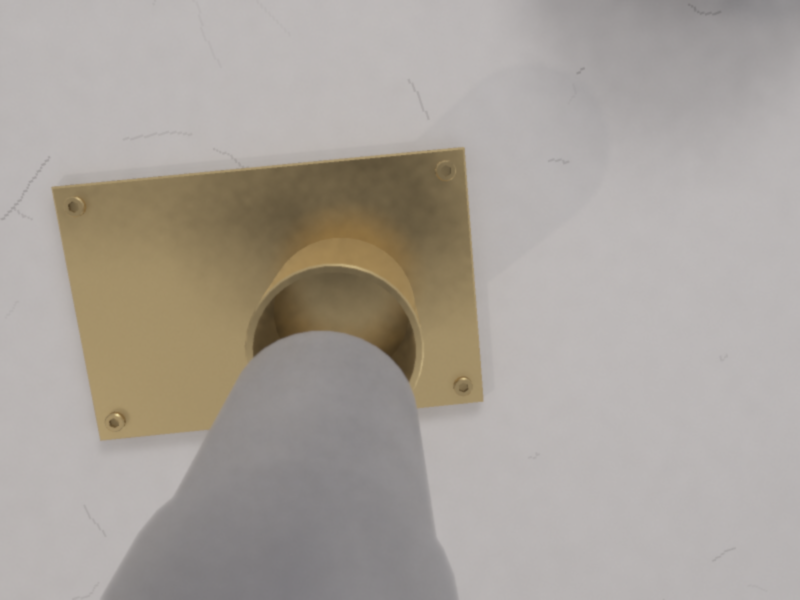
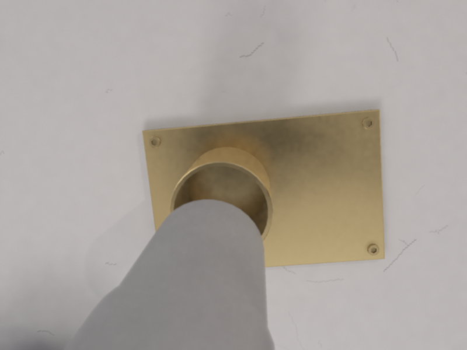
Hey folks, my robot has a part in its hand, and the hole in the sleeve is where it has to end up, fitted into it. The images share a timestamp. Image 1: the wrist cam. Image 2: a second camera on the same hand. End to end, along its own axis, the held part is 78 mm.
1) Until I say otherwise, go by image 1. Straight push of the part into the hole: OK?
Yes. It's lined up and straight, so guide it straight in.
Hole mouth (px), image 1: (334, 352)
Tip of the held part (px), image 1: (322, 422)
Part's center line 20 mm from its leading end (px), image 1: (313, 476)
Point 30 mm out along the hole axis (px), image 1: (326, 399)
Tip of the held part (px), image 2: (208, 253)
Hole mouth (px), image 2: (220, 212)
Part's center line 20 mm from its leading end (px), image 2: (200, 283)
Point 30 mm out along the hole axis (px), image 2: (213, 239)
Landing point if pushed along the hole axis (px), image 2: (220, 212)
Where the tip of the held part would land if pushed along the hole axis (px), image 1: (335, 351)
